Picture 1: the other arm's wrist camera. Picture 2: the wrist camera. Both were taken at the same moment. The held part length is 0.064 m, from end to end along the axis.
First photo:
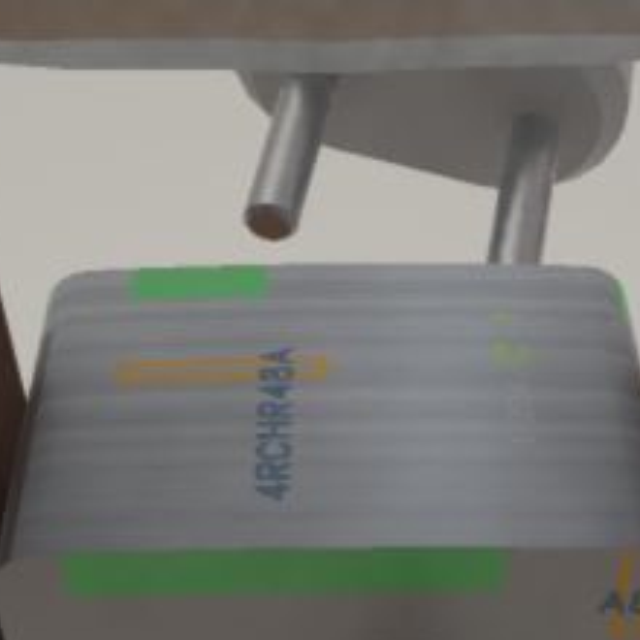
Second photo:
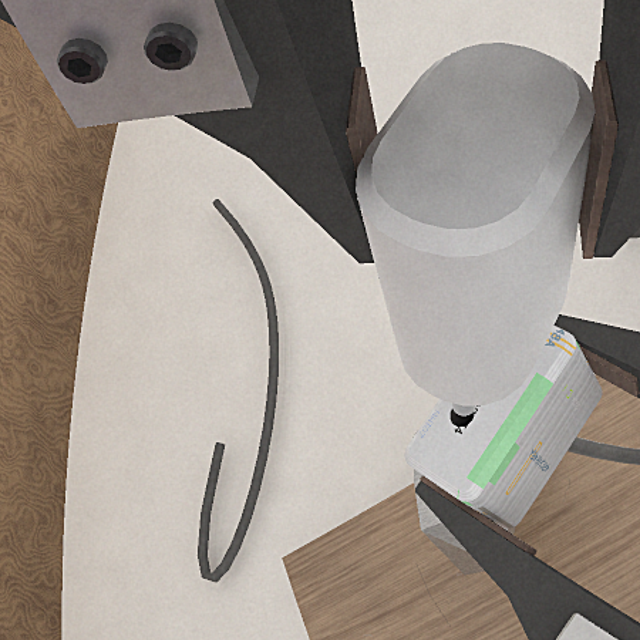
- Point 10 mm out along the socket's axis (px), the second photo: (471,355)
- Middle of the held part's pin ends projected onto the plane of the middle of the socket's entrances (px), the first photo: (394,340)
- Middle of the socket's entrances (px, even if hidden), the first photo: (392,382)

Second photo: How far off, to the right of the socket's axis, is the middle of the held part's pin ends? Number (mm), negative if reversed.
3.3

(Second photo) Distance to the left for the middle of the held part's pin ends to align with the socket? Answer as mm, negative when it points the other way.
3.3
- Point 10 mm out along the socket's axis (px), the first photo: (388,301)
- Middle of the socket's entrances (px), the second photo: (488,375)

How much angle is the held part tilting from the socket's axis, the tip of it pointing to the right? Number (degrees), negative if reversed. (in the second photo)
-19

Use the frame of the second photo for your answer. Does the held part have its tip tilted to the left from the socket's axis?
Yes

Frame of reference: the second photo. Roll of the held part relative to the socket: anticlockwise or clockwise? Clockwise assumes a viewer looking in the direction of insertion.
Anticlockwise

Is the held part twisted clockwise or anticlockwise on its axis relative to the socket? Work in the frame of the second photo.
Anticlockwise

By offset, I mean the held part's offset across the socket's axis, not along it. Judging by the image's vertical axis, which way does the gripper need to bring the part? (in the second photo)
Up

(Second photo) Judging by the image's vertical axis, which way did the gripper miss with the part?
Down
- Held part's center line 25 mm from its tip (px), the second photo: (484,295)
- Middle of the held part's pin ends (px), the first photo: (390,256)

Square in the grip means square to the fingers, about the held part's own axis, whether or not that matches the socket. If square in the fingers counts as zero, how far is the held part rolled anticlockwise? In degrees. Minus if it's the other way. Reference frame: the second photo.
-26
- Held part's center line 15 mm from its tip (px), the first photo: (420,122)
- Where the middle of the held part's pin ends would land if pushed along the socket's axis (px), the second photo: (504,383)
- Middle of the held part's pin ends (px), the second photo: (486,362)

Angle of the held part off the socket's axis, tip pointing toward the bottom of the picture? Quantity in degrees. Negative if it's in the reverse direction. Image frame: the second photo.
0
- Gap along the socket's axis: 10.7 mm

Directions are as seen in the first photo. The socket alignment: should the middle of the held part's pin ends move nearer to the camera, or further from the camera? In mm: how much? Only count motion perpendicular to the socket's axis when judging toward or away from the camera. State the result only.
4.0 mm further

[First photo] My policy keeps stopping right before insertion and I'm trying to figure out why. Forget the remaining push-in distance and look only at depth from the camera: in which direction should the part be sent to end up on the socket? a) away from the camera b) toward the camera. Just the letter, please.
a
